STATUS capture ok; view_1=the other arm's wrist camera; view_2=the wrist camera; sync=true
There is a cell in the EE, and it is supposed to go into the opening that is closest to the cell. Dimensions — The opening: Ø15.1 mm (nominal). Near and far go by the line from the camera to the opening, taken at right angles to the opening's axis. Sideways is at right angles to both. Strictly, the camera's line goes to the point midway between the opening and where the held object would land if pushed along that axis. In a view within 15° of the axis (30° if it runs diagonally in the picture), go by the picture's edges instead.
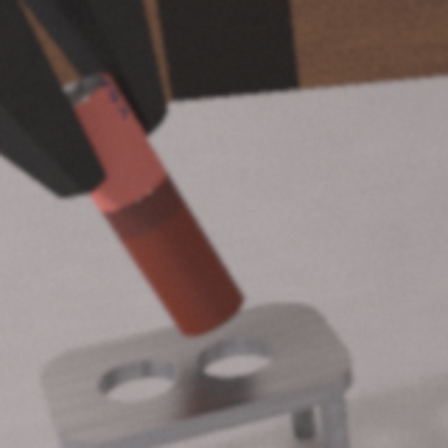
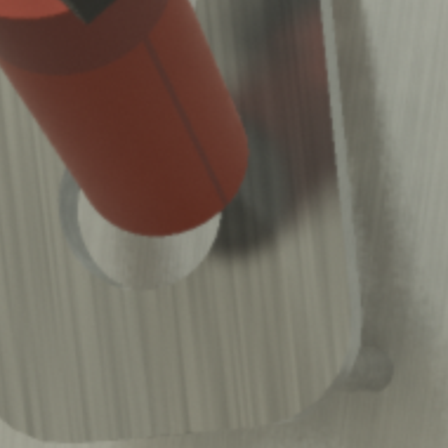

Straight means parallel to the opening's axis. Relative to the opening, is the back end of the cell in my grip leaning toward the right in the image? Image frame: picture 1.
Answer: No
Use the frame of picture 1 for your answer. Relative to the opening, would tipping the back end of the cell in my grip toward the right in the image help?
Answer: Yes
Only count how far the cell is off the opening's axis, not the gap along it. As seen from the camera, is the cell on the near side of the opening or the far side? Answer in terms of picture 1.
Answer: far
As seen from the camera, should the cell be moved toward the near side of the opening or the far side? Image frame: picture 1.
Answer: near
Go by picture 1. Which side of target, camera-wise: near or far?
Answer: Far.
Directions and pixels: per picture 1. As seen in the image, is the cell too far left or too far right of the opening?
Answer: Too far left
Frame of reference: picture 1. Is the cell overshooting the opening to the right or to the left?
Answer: left
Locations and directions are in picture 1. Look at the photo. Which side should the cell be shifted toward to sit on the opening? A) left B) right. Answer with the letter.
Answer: B
